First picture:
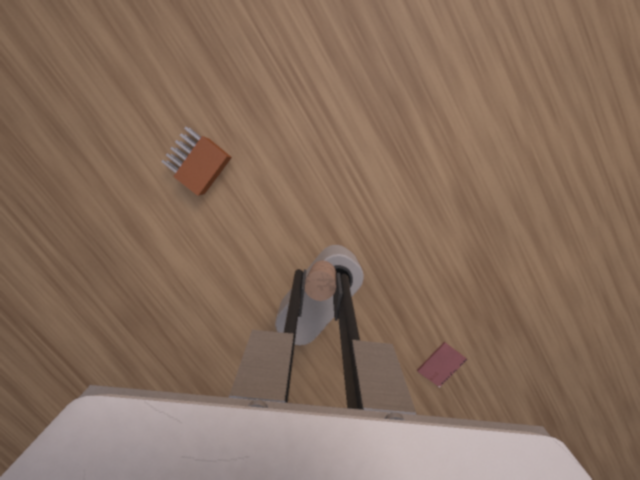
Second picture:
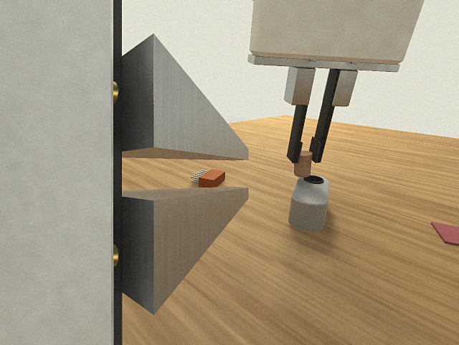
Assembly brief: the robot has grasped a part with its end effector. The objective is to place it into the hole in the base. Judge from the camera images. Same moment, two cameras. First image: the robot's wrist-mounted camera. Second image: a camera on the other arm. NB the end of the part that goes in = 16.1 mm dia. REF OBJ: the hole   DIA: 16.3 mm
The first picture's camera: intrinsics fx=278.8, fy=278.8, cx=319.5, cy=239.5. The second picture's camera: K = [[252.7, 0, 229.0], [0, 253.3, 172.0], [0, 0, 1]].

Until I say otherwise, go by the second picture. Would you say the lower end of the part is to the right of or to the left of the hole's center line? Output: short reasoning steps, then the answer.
Leading end at (302, 174), hole at (313, 178)
Gap along the axis ≈ 2.6 mm
Pushed straight in, it lands at (301, 176)
Its miss has a component of 12.1 px left
Scale that way ≈ 1.06 px/mm
Offset = 12.1 / 1.06 = 11.4 mm
So: Left
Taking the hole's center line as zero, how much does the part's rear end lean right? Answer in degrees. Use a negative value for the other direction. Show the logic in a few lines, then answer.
Leading end at (302, 174)
20 mm back along its center line: (303, 155)
If it were straight, that would be at (305, 154)
The difference has a component of 1.8 px left
At about 1.08 px/mm, that's 1.8 / 1.08 = 1.7 mm
Its rear end leans asin(1.7 / 20) = 5° that way, so its leading end points right
So: -5
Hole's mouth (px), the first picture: (338, 280)
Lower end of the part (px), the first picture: (322, 272)
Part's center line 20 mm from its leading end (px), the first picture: (320, 284)
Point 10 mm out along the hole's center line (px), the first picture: (339, 286)
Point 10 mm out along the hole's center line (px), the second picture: (315, 168)
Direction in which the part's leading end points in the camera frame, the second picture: [0.06, 0.93, 0.37]
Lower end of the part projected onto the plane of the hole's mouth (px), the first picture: (322, 270)
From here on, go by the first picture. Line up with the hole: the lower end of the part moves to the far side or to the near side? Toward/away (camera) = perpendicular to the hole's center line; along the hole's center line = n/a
Far side
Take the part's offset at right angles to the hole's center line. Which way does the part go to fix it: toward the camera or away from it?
Away from the camera, 7.7 mm.
